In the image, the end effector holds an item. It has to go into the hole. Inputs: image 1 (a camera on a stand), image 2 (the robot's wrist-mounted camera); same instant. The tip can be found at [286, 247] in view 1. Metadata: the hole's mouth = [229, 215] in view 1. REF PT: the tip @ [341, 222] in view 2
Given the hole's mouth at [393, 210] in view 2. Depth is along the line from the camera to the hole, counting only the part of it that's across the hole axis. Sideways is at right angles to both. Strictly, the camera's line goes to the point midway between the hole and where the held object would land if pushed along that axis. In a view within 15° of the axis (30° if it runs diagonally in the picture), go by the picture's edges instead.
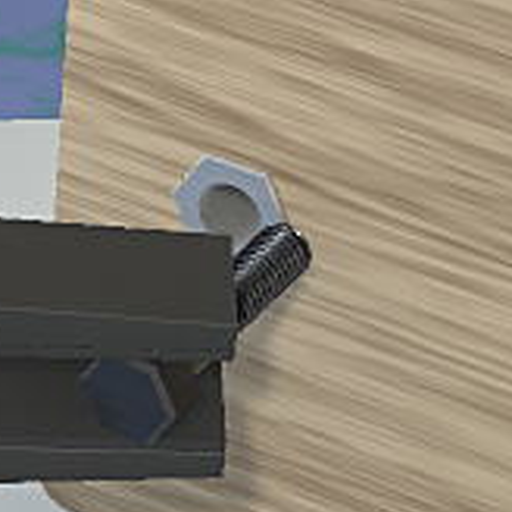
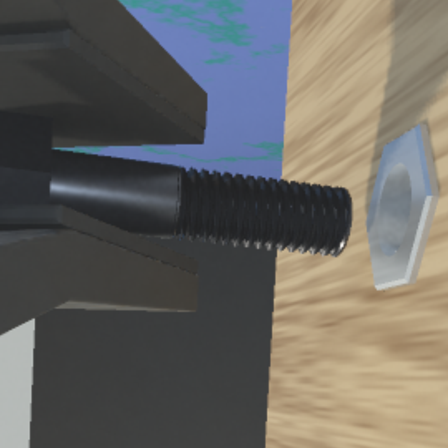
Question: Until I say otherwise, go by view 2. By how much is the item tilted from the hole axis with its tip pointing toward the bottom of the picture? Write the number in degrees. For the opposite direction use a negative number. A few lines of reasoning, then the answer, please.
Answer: Tip at [341, 222]
30 mm back along its center line: [73, 189]
If it were straight, that would be at [72, 195]
The difference has a component of 5.6 px toward the top of the picture
At about 9.74 px/mm, that's 5.6 / 9.74 = 0.6 mm
Its back end leans asin(0.6 / 30) = 1° that way, so its tip points toward the bottom of the picture
Answer: 1
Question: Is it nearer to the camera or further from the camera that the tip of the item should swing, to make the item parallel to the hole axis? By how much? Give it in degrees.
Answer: nearer, 1°
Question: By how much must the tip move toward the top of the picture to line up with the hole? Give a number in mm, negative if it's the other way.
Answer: 1.9
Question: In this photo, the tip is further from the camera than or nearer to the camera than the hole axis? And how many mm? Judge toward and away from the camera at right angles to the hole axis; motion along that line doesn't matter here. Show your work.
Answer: View 2: tip at [341, 222], hole at [393, 210]
View 1: tip at [286, 247], hole at [229, 215]
Let g be the gap along the axis, d the offset away from view 2's camera, and s the offset downward in view 2
s ≈ 1.9 mm
In view 2 it looks 5.7 mm out along the axis: 0.94 g + 0.35 d = 5.7
In view 1 it looks 8.2 mm across the axis (down is positive): 0.92 d - 0.39 s = 8.2
Solving: g = 2.4 mm, d = 9.7 mm
Answer: further, 9.7 mm
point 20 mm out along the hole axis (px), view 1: [153, 288]
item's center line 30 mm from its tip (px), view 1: [165, 361]
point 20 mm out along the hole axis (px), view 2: [205, 190]
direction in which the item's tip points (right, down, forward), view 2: [0.96, 0.05, 0.26]
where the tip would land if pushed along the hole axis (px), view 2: [362, 224]
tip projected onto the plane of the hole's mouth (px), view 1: [295, 238]
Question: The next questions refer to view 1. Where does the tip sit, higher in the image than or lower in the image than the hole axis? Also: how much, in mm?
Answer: lower, 8.3 mm
